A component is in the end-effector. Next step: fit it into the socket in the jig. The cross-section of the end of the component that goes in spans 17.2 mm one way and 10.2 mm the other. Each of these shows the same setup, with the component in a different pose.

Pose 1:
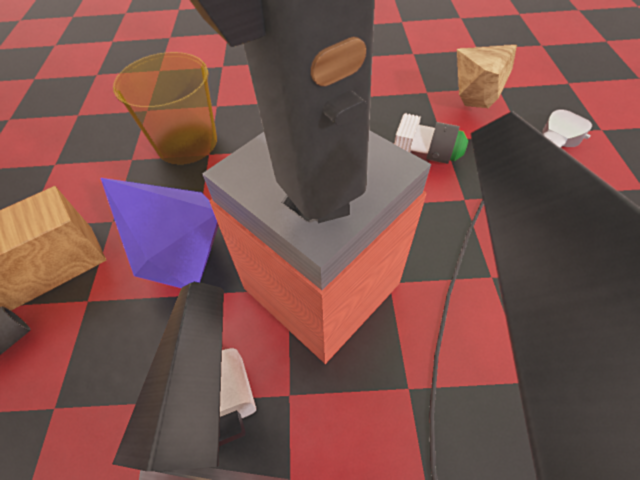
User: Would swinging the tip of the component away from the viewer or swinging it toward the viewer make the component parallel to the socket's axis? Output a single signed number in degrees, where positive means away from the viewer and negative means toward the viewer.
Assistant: 0
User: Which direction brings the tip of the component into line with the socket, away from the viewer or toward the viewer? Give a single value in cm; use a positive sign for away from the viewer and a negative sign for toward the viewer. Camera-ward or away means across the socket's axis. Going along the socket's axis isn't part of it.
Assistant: +0.56
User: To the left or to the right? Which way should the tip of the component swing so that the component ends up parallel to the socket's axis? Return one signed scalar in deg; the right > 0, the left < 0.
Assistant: -3
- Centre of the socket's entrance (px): (307, 201)
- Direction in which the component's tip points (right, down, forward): [0.09, 0.55, 0.83]

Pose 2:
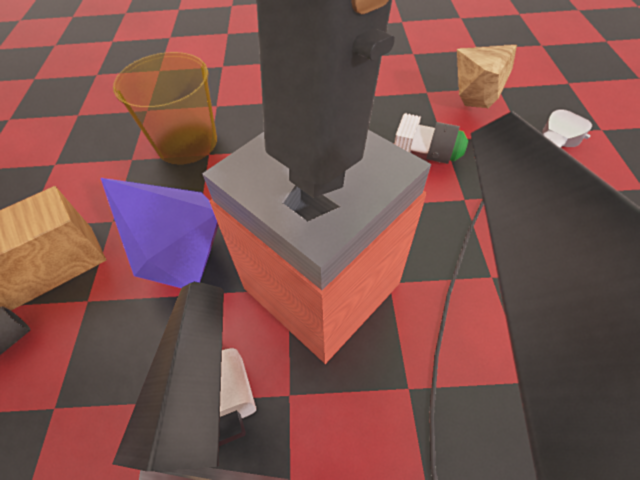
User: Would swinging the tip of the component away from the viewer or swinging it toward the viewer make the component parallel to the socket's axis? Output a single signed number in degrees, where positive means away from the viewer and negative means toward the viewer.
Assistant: +5
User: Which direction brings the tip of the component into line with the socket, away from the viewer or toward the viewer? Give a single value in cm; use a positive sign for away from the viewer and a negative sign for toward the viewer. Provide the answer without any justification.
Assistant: +0.30
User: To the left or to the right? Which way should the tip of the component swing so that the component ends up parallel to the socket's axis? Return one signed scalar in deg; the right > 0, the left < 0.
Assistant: +5
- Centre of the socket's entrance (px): (307, 201)
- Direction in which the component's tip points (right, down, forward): [-0.05, 0.63, 0.78]

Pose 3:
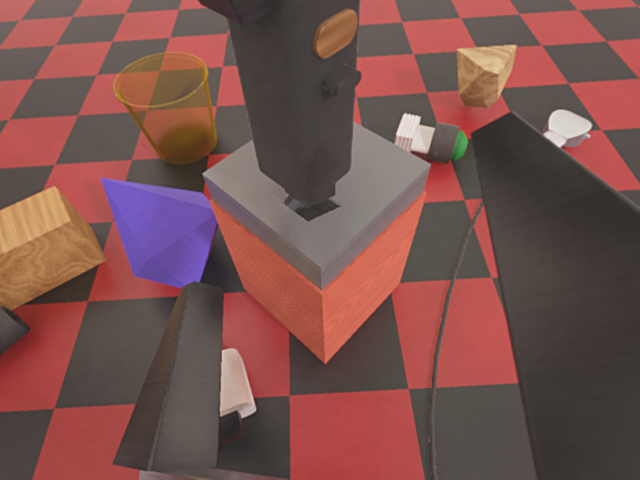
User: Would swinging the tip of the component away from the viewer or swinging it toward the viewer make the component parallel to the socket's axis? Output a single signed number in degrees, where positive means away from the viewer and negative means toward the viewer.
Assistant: 0
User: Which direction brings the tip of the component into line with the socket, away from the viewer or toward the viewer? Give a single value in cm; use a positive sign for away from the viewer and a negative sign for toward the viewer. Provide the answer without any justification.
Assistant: 0.00
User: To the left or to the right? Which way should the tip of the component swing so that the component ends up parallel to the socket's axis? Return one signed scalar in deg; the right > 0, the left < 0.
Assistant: 0
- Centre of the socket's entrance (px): (307, 201)
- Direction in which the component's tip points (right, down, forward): [0.04, 0.56, 0.83]

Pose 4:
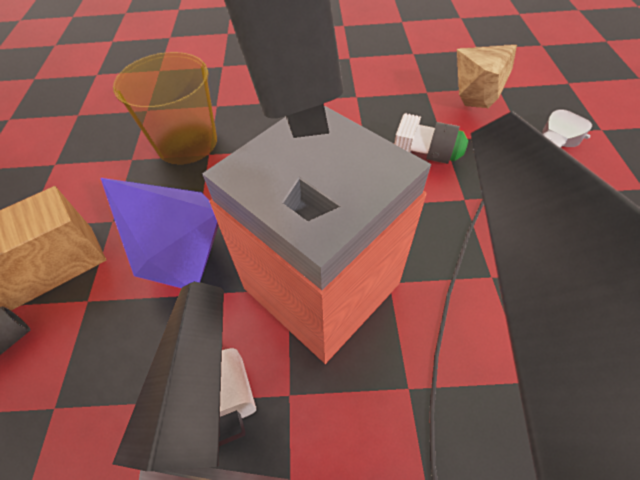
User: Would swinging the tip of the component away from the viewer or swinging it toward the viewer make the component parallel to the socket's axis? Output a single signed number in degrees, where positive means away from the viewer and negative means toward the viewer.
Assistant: +3
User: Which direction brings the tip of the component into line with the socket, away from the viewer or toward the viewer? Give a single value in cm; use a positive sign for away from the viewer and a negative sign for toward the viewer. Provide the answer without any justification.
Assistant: -0.60
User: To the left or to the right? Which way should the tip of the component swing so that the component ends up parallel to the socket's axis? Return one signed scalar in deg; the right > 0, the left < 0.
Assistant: -9
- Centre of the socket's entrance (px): (307, 201)
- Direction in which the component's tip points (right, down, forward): [0.20, 0.59, 0.78]

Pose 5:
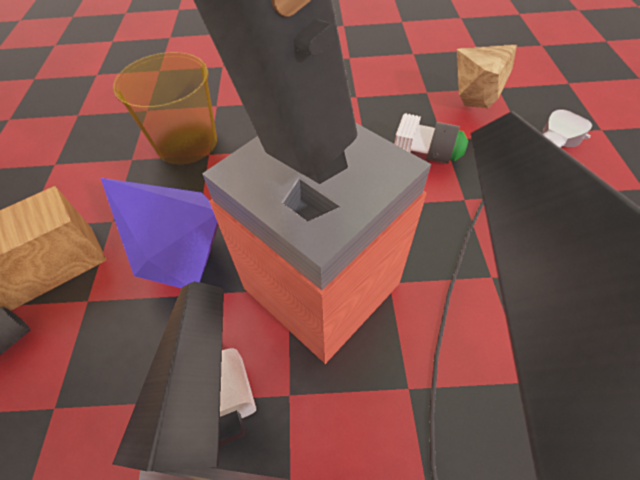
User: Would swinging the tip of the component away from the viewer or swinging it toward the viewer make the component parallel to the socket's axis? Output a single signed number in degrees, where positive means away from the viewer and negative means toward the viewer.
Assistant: -1
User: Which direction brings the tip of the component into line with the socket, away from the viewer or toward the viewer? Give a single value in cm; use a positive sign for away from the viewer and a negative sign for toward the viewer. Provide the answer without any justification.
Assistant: -0.28
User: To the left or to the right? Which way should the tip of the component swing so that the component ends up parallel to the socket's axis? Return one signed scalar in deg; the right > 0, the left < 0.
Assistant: -12
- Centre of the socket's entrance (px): (307, 201)
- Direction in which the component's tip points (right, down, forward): [0.24, 0.52, 0.82]

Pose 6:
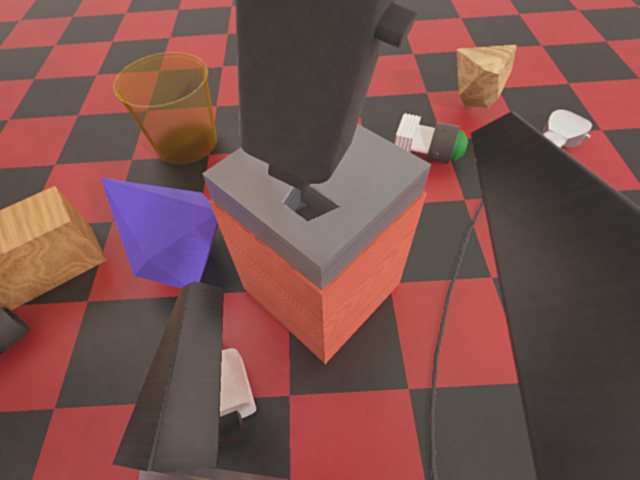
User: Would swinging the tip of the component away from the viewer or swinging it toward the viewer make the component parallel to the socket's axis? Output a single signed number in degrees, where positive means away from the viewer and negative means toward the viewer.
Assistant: -6
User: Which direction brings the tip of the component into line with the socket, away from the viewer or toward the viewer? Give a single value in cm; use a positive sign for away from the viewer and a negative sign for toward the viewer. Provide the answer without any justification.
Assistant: +1.03
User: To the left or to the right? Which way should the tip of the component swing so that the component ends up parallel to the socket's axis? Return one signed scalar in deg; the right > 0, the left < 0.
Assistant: +10
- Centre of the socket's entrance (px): (307, 201)
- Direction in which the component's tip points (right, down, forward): [-0.13, 0.49, 0.86]

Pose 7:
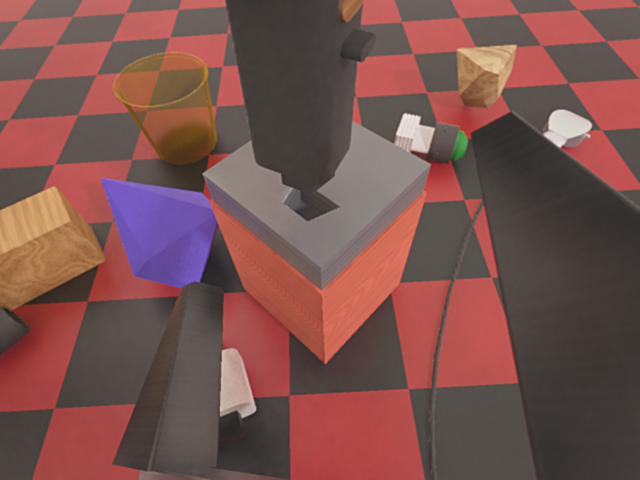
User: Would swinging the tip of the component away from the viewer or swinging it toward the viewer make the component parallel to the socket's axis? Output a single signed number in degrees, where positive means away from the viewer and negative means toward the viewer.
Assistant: -1
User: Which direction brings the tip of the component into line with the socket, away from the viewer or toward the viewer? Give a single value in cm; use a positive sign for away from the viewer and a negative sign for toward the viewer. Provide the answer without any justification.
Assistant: +0.06
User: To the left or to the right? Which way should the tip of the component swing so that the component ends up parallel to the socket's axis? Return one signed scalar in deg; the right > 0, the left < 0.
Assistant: +2
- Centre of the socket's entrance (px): (307, 201)
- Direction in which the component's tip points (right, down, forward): [0.02, 0.55, 0.83]

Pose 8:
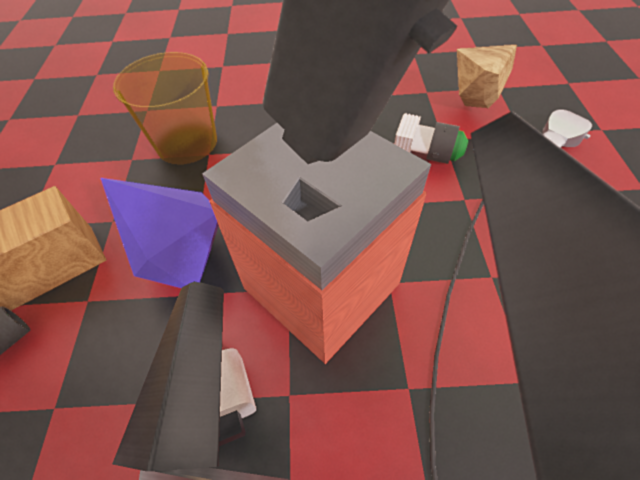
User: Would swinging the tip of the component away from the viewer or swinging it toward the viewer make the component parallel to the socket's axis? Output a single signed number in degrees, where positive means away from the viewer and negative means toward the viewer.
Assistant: -12
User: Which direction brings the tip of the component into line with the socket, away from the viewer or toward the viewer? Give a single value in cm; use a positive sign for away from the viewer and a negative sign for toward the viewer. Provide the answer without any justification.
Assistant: +0.25
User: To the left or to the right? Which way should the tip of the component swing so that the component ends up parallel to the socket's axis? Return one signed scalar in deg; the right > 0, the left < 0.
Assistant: +17
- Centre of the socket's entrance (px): (307, 201)
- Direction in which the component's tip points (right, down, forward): [-0.26, 0.39, 0.89]
